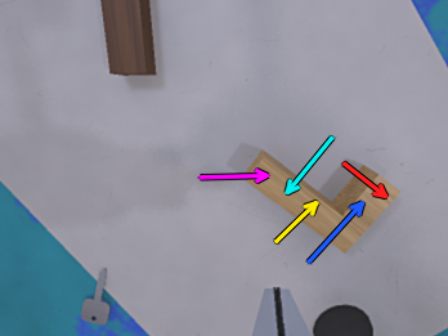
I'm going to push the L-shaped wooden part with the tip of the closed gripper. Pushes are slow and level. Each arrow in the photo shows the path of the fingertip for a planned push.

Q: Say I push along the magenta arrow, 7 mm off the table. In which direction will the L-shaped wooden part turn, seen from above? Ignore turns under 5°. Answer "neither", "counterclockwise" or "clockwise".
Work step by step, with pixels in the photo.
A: The push goes from [200, 177] to [267, 175].
In the photo, it goes mostly right.
The center of mass is at [320, 199]. Projected to the push's height, it's at [318, 195].
The push's line passes above the center of mass.
Pushing right, above the center of mass, turns it clockwise.
Answer: clockwise
